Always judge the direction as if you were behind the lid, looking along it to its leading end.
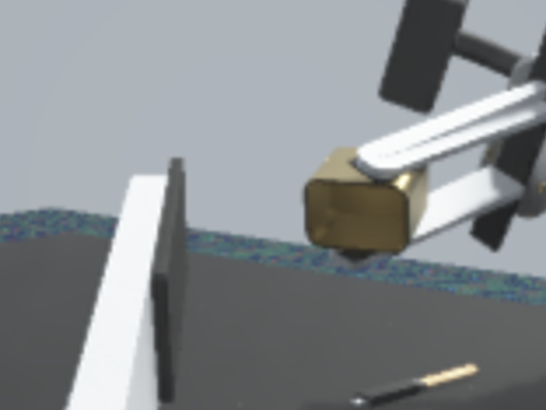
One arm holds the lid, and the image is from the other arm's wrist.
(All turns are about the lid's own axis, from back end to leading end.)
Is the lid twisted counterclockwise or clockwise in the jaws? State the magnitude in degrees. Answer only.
clockwise, 19°
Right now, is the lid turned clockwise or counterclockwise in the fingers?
clockwise
